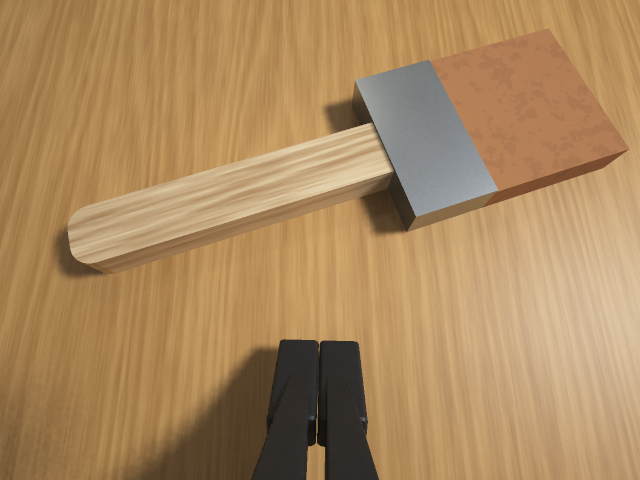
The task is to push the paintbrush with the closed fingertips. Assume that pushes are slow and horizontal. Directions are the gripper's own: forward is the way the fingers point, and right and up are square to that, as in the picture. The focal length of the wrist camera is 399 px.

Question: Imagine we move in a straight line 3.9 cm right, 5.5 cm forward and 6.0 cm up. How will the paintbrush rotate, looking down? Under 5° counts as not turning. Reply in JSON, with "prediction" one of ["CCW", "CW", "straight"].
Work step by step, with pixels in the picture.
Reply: The push goes from [319, 352] to [441, 102].
In the picture, it goes mostly up.
The center of mass is at [394, 151].
The push's line passes right of the center of mass.
Pushing up, right of the center of mass, turns it counterclockwise.
Answer: {"prediction": "CCW"}
